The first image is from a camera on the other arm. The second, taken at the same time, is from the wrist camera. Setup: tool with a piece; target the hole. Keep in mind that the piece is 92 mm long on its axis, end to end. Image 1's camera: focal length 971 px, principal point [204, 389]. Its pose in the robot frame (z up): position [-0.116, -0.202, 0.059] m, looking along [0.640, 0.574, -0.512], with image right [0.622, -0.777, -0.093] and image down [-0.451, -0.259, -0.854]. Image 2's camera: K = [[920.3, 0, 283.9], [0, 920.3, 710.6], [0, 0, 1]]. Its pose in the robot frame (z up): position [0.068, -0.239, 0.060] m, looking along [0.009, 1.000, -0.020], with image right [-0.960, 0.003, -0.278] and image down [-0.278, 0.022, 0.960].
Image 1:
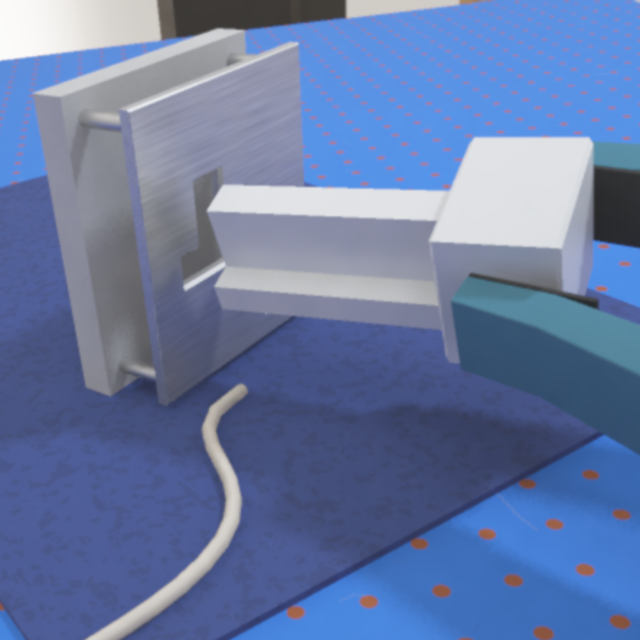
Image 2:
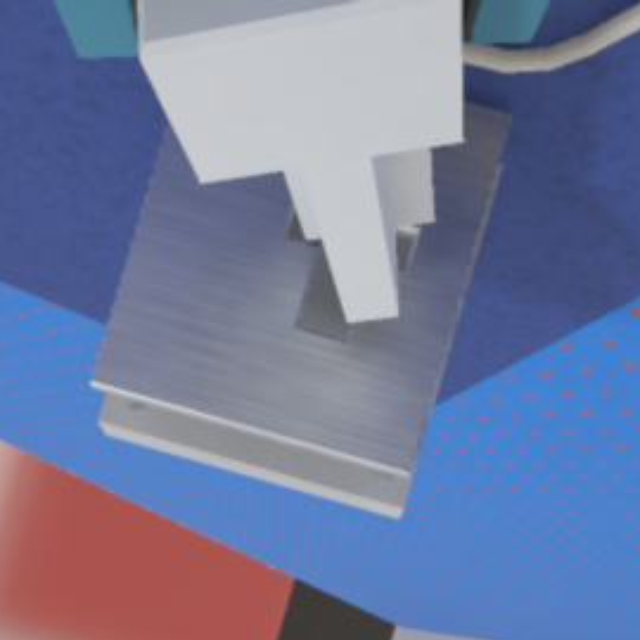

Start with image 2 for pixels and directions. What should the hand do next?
Swing the piece's back end 11.2° to the right, pivoting on its leading end. Turn it 18.1° clockwise, as seen from its back end. Shift the piece 6.3 mm to the left and 0.8 mm further from the camera. Then guide it straight in.
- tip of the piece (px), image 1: [228, 238]
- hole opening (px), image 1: [212, 223]
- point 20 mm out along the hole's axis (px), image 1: [268, 235]
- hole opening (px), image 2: [339, 273]
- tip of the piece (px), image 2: [370, 256]
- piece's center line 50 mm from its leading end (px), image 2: [337, 101]
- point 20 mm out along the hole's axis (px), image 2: [345, 225]
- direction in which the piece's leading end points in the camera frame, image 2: [0.20, 0.02, 0.98]
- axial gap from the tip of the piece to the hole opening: 10.8 mm
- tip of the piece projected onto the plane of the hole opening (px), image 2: [366, 280]
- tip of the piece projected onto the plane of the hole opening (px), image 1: [198, 231]
